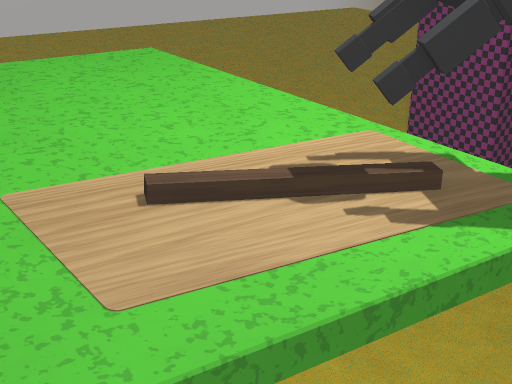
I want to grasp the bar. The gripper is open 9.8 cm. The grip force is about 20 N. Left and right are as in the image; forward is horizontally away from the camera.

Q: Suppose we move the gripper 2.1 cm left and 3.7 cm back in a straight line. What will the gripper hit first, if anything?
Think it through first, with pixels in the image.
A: Path of the gripper's tip: [361, 75] to [339, 86]
Height above the table: 8.4 cm to 8.4 cm
Nothing is in the way.
Answer: Nothing
